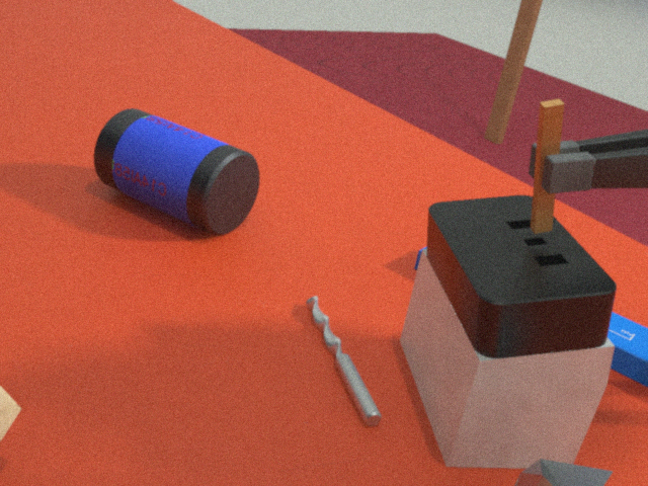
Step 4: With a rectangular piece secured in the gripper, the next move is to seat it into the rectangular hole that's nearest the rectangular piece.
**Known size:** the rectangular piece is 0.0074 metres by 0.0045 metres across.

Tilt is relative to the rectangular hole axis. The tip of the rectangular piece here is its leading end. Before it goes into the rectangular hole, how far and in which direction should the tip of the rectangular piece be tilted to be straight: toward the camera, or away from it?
9° toward the camera

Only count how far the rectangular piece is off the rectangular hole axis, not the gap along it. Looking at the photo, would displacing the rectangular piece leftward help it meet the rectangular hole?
Yes

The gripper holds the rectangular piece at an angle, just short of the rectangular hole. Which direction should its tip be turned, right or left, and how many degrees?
Left, 2 degrees
